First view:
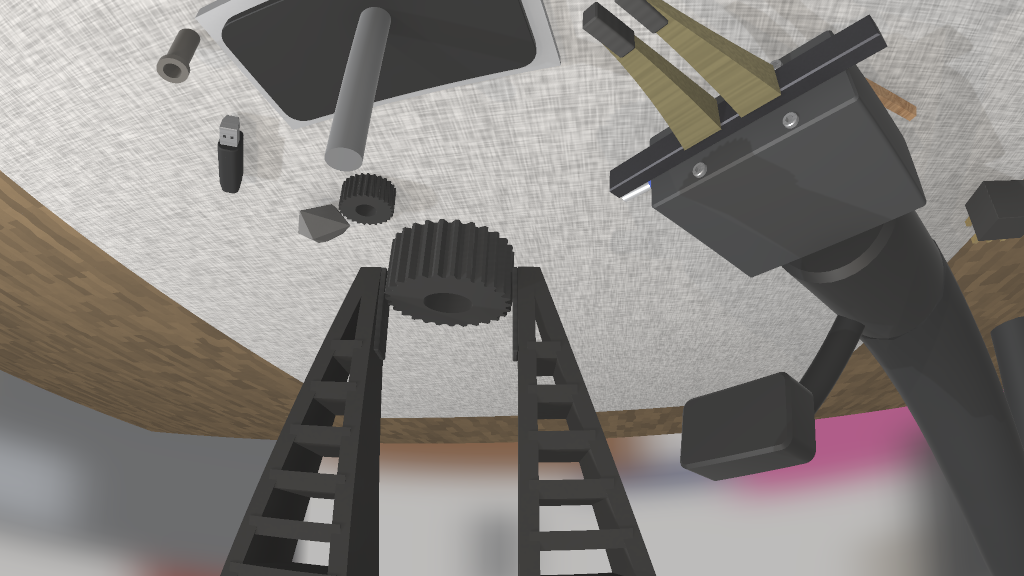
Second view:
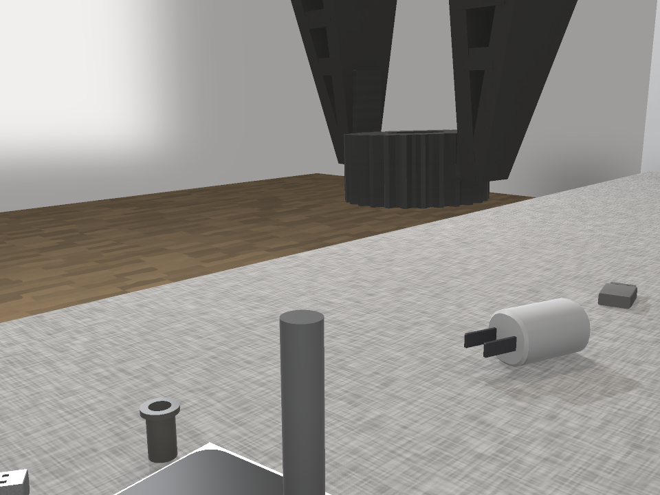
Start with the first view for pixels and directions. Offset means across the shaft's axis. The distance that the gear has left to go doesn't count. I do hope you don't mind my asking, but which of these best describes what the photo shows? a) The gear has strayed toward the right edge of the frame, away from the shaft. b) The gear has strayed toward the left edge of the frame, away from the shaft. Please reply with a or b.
a
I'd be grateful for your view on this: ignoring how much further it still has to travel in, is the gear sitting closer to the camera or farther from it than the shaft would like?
closer
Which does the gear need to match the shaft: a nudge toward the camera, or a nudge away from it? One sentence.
It needs a nudge away from the camera.
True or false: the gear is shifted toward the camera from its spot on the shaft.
True
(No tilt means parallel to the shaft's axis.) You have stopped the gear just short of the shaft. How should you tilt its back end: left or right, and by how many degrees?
Right, 2°
